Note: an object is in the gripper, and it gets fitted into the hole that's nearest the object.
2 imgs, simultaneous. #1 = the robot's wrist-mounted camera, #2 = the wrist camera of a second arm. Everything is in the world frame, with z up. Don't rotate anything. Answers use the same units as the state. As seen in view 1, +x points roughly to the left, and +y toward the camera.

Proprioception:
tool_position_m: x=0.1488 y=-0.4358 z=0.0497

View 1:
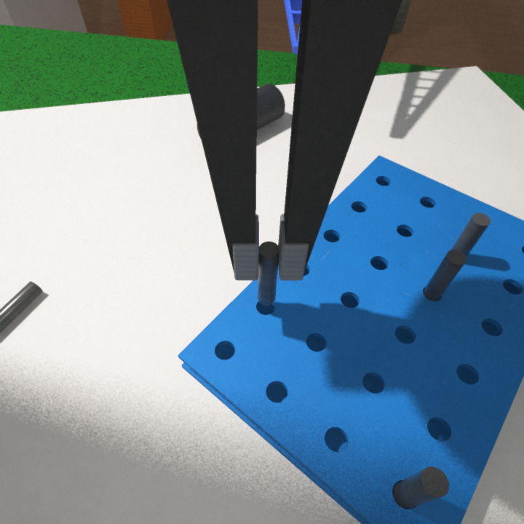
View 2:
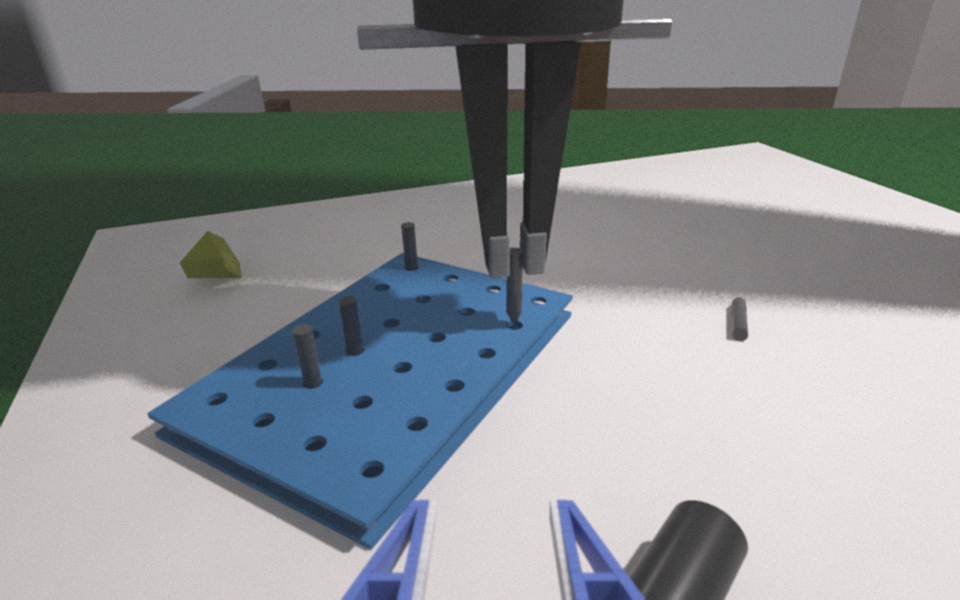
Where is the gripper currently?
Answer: x=0.1488 y=-0.4358 z=0.0497
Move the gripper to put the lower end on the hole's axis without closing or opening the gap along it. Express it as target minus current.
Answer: x=0.0002 y=0.0001 z=0.0000
